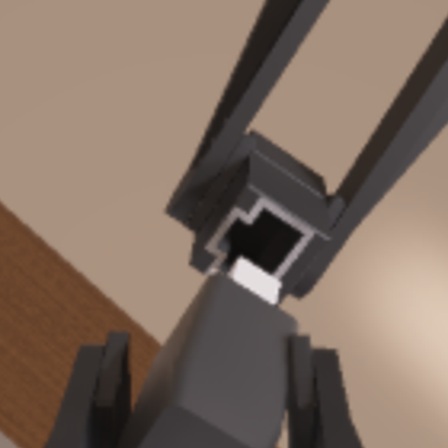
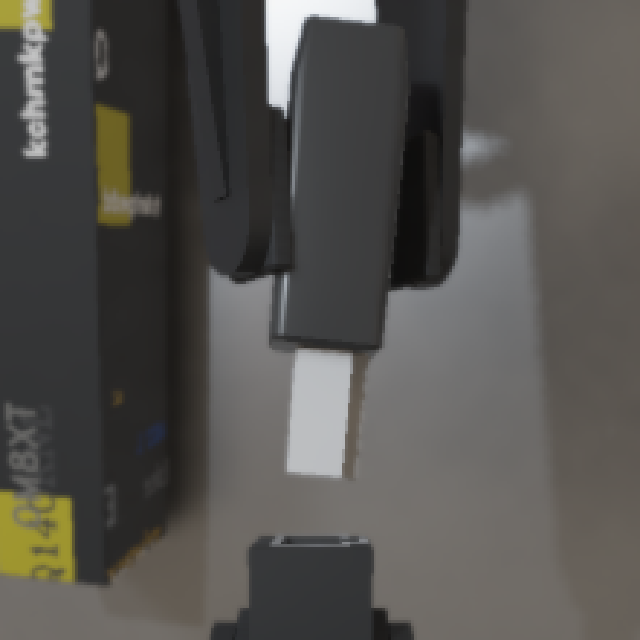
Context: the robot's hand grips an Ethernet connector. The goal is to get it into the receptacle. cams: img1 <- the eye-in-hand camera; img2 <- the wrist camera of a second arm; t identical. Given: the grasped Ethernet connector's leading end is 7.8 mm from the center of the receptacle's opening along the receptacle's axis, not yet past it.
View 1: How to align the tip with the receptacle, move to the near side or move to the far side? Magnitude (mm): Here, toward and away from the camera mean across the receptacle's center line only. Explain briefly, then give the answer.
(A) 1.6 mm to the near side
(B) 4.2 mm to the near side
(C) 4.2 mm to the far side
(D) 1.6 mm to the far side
View 1: tip at (238, 301), receptacle at (259, 253)
View 2: tip at (312, 474), receptacle at (311, 540)
Let g be the gap along the axis, d the offset away from view 1's camera, and s the offset to the right in view 1
s ≈ -2.6 mm
In view 1 it looks 6.8 mm out along the axis: 0.38 g + 0.92 d + 0.02 s = 6.8
In view 2 it looks 8.2 mm out along the axis: 1.0 g + 0.08 d - 0.04 s = 8.2
Solving: g = 7.8 mm, d = 4.2 mm
Final answer: B
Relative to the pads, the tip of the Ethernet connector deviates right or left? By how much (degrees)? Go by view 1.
right, 6°
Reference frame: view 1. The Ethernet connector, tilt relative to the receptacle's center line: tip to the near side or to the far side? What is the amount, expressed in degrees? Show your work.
If it were straight, the Ethernet connector would be seen about 25° from end-on
It's seen about 23° from end-on
Its tail end leans 25 - 23 = 2° to the near side, so its tip points to the far side
Final answer: far side, 2°
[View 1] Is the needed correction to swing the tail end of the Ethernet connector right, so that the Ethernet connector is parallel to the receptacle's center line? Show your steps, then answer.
Tip at (238, 301)
30 mm back along its center line: (209, 396)
If it were straight, that would be at (230, 409)
The difference has a component of 21.1 px left
At about 8.58 px/mm, that's 21.1 / 8.58 = 2.5 mm
Its tail end leans asin(2.5 / 30) = 5° that way, so its tip points right
Final answer: yes
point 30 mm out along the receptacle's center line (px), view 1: (255, 348)
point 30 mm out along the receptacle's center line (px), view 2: (310, 282)
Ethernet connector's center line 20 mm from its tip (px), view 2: (327, 308)
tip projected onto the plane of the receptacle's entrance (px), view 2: (312, 536)
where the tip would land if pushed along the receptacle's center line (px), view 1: (240, 279)
